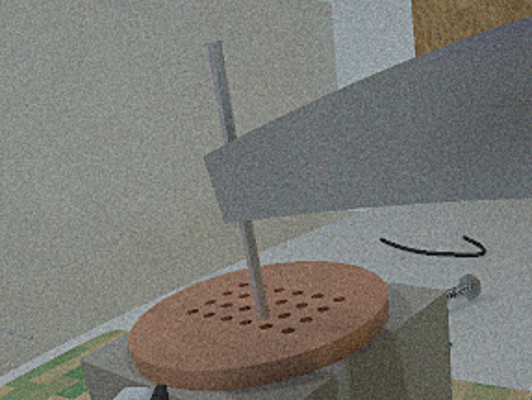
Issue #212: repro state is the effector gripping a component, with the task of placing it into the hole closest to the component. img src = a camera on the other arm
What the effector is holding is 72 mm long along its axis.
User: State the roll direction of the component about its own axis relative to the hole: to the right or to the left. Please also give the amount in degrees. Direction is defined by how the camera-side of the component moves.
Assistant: Unclear from this view: probably between 49° left and 17° right. I'd look again from closer, or from another side.

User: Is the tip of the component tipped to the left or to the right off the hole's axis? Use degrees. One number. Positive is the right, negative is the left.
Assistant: 0
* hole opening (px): [266, 326]
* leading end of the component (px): [264, 317]
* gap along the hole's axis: 2.6 mm
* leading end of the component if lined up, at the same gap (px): [264, 317]
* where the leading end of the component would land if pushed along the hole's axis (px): [266, 326]
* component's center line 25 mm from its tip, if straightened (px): [246, 226]
